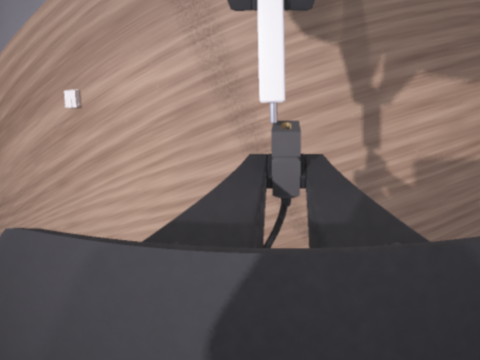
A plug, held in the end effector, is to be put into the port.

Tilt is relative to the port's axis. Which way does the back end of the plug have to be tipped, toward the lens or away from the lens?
Toward the lens

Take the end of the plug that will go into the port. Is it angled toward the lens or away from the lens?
Toward the lens

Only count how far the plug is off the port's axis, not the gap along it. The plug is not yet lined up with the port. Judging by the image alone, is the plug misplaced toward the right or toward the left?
Toward the left

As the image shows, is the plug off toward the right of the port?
No

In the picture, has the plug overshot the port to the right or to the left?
It has overshot to the left.
